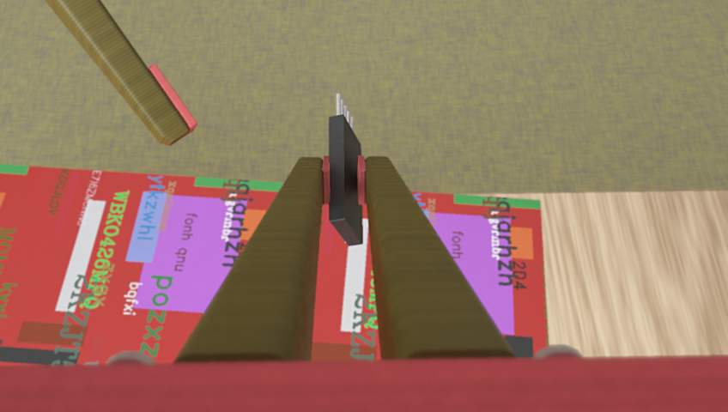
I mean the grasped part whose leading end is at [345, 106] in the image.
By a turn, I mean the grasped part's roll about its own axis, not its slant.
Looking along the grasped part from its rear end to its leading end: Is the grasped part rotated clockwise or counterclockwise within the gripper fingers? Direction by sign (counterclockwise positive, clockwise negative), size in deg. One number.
18

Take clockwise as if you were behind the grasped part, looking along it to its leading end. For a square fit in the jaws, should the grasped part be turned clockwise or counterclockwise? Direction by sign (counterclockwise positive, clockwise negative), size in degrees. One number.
-18

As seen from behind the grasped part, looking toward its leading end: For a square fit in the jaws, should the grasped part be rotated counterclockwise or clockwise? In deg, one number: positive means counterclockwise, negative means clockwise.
-18

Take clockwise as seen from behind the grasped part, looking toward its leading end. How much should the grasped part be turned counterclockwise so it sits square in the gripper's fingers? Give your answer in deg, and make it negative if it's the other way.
-18
